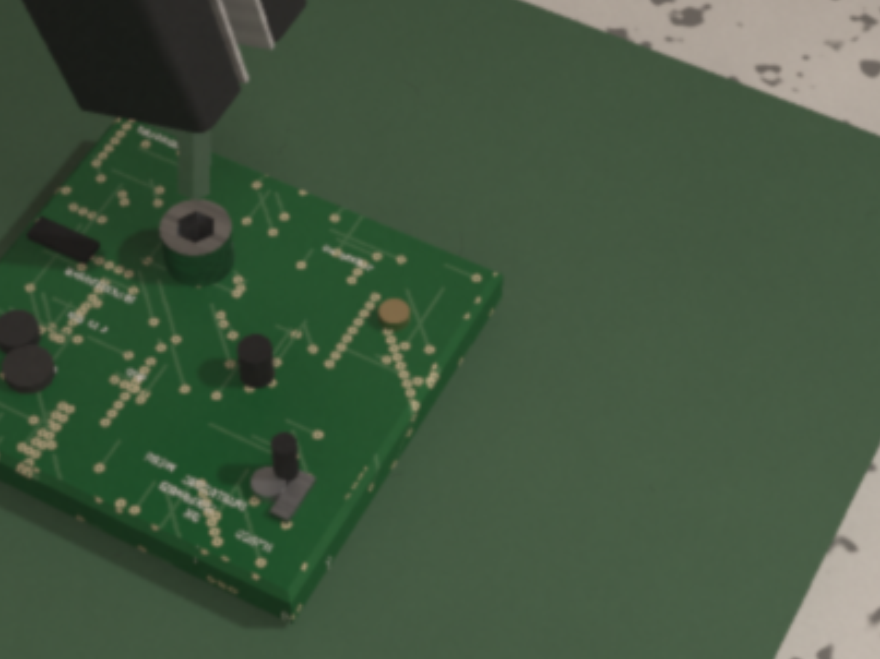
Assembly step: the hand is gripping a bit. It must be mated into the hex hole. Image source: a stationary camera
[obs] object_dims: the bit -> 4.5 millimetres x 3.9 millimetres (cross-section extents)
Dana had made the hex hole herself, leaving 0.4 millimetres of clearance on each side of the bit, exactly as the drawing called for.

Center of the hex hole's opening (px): (195, 227)
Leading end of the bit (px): (194, 188)
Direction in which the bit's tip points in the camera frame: [-0.07, 0.52, 0.85]
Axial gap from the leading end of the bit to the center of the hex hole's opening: 8.5 mm
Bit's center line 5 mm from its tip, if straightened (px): (190, 159)
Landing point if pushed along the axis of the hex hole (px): (199, 233)

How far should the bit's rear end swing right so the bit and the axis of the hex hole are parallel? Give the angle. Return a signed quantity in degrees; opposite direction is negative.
-5

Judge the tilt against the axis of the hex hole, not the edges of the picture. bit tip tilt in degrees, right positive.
-5

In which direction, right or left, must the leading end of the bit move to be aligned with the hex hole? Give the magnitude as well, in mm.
Left, 0.4 mm

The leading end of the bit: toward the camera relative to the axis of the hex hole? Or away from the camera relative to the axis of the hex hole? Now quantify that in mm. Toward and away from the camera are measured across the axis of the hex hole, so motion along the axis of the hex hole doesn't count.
Toward, 1.2 mm

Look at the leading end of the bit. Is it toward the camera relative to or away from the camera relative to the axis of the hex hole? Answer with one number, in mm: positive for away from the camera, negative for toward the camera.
-1.2
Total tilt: 5°
